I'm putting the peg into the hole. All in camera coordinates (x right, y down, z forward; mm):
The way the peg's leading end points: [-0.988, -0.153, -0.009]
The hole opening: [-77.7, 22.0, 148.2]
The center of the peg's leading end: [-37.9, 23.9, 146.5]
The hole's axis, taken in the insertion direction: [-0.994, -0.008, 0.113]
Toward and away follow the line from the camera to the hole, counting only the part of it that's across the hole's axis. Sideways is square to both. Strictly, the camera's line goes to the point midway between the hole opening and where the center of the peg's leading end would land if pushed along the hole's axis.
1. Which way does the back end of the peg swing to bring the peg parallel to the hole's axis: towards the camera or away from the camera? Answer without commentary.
Towards
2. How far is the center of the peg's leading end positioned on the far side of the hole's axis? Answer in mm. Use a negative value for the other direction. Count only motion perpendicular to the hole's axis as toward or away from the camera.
3.0
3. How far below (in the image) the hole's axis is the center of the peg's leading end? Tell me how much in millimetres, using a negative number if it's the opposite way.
1.1
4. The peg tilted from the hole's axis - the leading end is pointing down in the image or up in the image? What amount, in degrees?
Up, 7 deg
